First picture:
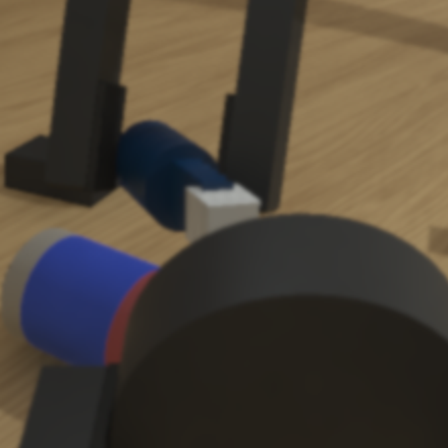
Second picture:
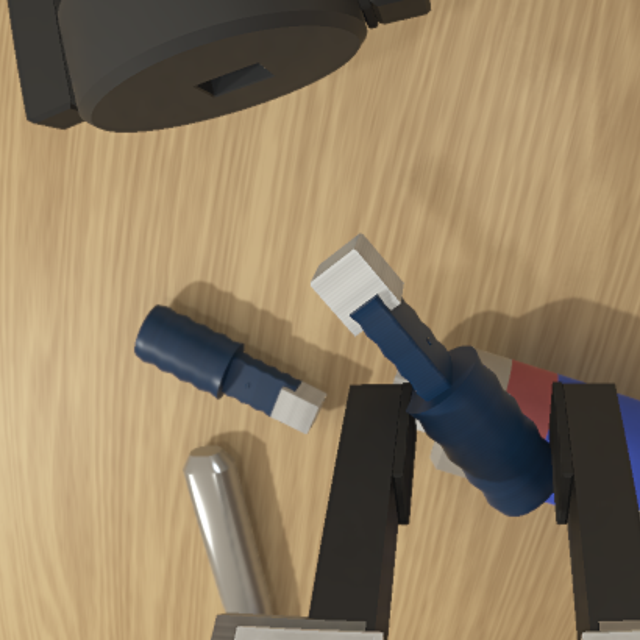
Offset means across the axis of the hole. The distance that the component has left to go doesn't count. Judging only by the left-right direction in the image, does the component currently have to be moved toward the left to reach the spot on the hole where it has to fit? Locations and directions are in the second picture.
Yes

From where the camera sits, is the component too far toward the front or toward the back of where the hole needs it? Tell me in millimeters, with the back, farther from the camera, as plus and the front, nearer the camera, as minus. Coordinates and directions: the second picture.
-1.6 mm

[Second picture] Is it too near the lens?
Yes

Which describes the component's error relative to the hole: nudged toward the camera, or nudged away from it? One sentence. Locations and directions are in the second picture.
It's nudged toward the camera.

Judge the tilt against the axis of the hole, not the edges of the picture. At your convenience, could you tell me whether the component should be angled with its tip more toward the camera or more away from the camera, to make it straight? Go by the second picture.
Away

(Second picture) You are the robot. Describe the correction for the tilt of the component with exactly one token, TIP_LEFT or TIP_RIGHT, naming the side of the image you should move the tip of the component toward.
TIP_RIGHT

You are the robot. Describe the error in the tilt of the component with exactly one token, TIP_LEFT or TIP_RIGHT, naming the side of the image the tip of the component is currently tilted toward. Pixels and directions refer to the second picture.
TIP_LEFT

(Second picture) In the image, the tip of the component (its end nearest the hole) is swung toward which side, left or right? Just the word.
left
